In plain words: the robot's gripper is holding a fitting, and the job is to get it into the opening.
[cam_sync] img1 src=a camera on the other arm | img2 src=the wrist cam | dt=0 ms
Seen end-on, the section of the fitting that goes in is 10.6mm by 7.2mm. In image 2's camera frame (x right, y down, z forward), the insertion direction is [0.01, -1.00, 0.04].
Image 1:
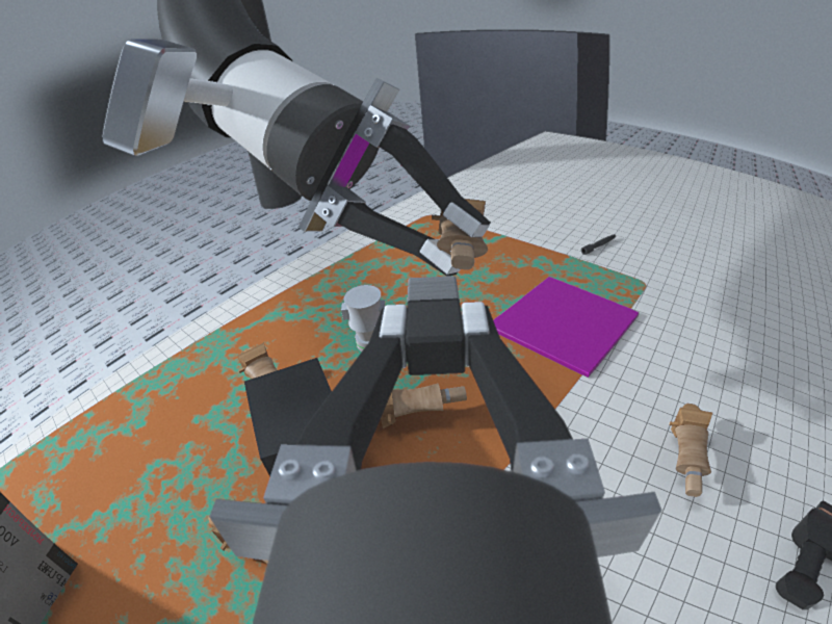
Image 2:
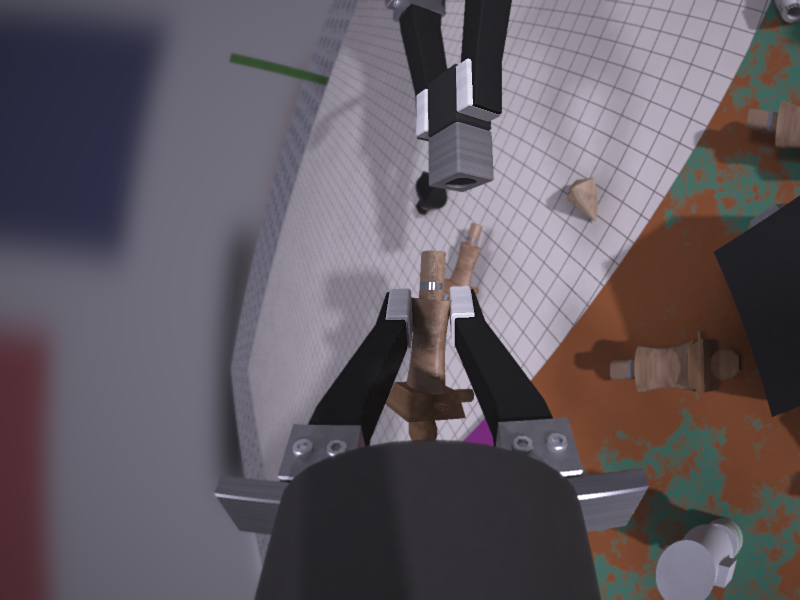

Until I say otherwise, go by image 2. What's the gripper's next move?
Tilt the fitting's tail end 3 degrees to the right and 3 degrees nearer to the camera, pivoting on its leading end. Roll it 8 degrees clockwise, as seen from its tail end. Move the fitting 9.9 mm to the right and 10.0 mm nearer to the camera. Then slide it straight in.

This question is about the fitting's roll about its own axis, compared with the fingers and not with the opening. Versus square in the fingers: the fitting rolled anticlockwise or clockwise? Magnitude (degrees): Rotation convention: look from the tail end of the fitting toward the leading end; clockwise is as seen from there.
Clockwise, 26 degrees

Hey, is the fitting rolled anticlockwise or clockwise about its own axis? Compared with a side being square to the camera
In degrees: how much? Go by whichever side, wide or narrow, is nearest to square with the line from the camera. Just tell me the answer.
Clockwise, 25 degrees

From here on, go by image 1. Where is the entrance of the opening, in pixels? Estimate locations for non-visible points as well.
[432, 293]

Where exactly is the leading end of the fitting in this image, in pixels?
[462, 262]

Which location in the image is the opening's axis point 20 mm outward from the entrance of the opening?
[431, 272]

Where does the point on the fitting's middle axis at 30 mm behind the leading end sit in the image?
[462, 236]

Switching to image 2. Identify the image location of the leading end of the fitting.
[433, 251]

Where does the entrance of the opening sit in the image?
[460, 183]

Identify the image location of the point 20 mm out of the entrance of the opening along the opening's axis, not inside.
[461, 239]

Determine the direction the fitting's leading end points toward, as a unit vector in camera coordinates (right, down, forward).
[0.06, -1.00, -0.02]

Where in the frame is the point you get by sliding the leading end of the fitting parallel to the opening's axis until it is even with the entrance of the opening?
[433, 191]

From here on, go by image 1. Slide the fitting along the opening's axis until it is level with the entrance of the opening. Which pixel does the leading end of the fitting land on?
[467, 286]

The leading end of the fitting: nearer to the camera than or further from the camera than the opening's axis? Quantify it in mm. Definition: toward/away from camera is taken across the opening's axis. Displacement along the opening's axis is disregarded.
Nearer, 1.4 mm

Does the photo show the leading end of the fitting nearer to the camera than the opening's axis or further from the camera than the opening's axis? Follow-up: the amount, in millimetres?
Nearer, 1.4 mm
